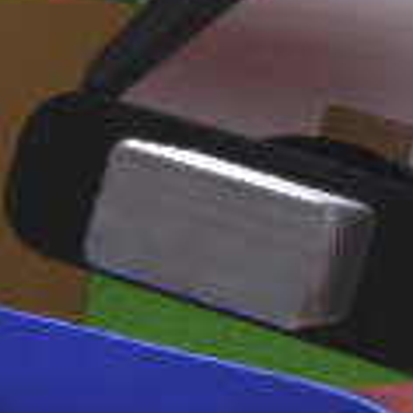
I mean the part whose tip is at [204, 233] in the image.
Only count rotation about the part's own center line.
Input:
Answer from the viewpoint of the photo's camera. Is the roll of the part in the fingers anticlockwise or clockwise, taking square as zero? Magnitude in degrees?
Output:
Anticlockwise, 23°
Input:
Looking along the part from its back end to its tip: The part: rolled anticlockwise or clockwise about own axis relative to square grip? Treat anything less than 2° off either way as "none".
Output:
Clockwise
